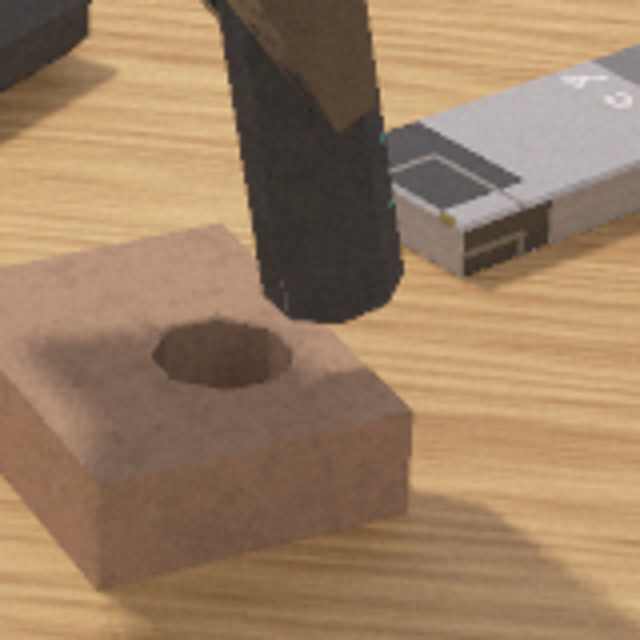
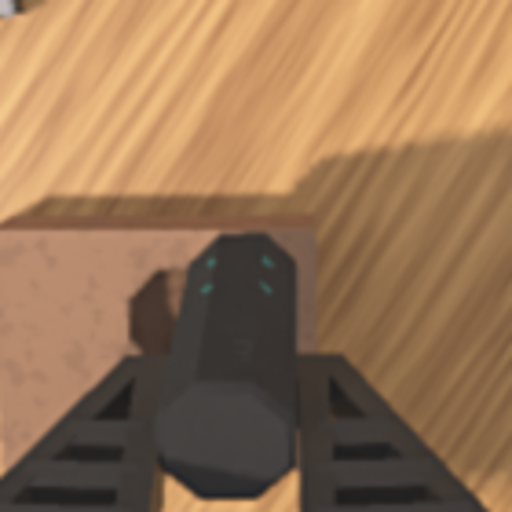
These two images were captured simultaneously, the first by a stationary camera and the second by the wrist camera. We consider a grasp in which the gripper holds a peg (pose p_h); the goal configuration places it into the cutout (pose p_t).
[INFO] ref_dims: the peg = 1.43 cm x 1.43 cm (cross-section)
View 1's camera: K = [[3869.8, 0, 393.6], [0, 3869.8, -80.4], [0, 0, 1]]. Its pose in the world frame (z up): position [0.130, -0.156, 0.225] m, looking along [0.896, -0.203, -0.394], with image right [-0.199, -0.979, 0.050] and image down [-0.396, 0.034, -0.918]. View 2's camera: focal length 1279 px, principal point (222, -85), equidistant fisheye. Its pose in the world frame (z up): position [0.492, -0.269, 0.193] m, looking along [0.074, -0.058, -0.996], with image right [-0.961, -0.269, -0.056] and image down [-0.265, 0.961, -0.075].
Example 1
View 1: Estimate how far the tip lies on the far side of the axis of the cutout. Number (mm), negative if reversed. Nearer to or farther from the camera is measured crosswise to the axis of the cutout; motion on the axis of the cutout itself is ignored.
-5
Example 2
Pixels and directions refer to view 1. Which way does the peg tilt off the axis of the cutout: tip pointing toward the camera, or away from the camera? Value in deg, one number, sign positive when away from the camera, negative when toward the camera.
5
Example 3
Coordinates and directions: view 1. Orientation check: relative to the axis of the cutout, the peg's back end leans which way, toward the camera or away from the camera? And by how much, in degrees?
toward, 5°
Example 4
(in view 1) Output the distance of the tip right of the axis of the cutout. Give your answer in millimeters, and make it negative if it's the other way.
12
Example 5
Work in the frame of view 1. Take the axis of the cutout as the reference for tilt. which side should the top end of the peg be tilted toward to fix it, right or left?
right
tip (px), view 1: (334, 290)
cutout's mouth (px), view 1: (222, 352)
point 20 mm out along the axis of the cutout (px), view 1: (228, 189)
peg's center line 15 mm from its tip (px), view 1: (317, 172)
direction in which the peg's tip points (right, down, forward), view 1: [0.12, 0.88, 0.47]
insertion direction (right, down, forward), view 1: [-0.05, 0.92, 0.39]
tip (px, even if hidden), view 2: (244, 279)
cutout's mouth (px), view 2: (180, 319)
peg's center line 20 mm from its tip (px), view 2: (237, 343)
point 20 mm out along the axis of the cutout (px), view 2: (166, 356)
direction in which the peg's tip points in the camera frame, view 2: [0.06, -0.11, 0.99]
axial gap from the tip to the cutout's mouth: 11 mm
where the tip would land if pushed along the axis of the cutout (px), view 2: (247, 263)
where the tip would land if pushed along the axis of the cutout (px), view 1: (330, 378)
